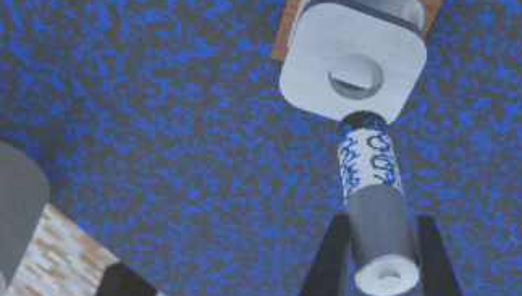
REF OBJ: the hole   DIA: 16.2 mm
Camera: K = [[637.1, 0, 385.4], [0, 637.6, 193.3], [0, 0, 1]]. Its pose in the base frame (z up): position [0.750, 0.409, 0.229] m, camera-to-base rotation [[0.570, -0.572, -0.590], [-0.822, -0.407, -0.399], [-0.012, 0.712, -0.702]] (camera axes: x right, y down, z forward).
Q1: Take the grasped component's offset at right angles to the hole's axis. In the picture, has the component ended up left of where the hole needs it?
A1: No
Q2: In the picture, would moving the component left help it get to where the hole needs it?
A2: Yes
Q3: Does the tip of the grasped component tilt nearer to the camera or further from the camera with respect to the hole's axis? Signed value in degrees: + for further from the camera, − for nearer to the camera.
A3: 1
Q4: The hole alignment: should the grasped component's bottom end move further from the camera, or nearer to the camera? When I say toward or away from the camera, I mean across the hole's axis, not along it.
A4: nearer
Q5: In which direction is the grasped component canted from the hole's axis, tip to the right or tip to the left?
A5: left
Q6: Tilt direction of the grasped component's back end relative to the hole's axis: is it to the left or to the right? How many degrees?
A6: 9° right
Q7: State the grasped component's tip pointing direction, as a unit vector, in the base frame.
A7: [-0.09, 0.12, -0.99]
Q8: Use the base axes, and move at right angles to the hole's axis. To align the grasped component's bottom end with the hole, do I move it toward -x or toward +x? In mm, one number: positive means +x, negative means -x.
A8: 2
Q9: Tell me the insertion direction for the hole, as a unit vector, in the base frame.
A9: [0.00, 0.00, -1.00]
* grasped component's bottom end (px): [361, 130]
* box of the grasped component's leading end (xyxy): [335, 109, 387, 150]
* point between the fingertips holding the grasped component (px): [383, 224]
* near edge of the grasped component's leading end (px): [363, 109]
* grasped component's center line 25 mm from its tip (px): [373, 195]
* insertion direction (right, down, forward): [0.01, -0.71, 0.70]
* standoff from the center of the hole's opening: 19 mm
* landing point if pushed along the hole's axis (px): [364, 87]
